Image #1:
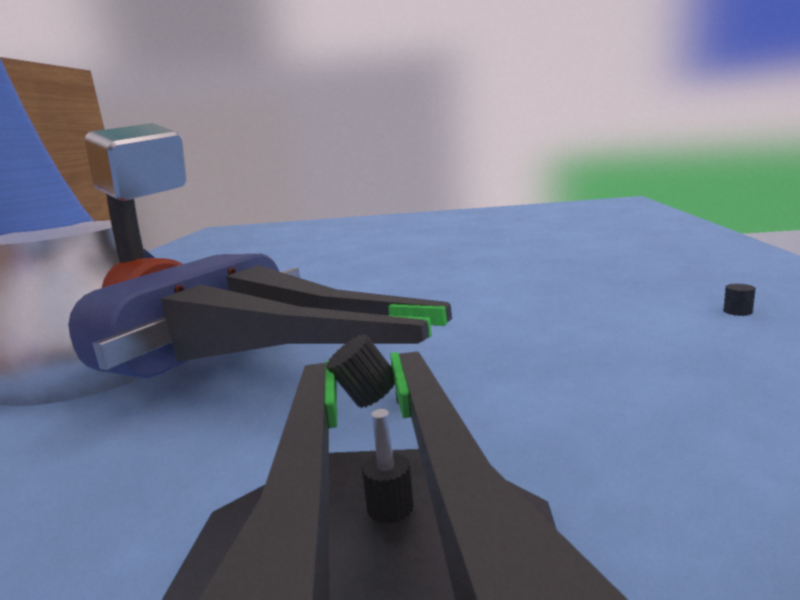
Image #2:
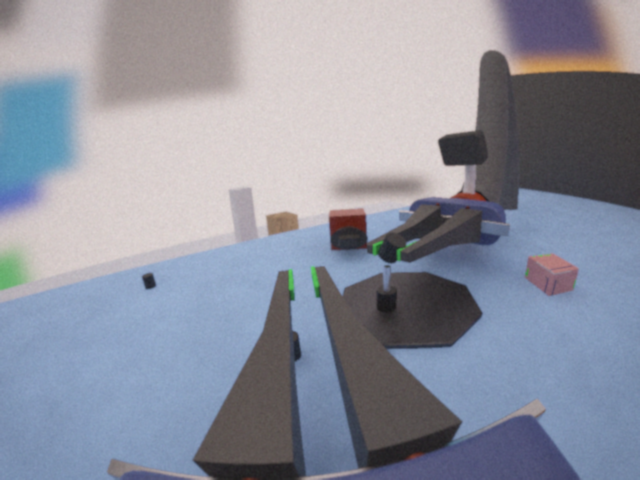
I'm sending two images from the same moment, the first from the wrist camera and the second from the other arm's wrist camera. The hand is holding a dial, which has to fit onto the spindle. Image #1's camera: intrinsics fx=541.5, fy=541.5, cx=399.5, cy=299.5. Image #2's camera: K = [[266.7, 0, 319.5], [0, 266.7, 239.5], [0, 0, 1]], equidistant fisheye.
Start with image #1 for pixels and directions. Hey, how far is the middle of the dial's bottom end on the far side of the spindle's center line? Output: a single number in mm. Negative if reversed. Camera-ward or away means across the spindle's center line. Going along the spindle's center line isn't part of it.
0.0

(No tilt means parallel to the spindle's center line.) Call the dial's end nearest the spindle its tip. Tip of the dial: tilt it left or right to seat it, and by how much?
Left by 30°

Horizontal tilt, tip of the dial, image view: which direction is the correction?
Left
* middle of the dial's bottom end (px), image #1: (377, 390)
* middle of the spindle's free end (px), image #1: (380, 413)
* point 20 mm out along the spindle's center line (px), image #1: (373, 352)
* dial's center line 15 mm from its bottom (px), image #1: (347, 352)
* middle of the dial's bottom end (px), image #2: (387, 256)
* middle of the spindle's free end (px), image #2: (387, 266)
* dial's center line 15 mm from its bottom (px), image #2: (396, 240)
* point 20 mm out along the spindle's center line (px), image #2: (387, 239)
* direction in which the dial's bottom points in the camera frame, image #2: [-0.24, 0.74, 0.63]
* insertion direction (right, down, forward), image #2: [0.08, 0.96, 0.28]
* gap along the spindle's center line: 7.7 mm
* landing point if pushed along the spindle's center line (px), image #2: (387, 266)
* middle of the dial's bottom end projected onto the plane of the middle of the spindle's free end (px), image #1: (380, 413)
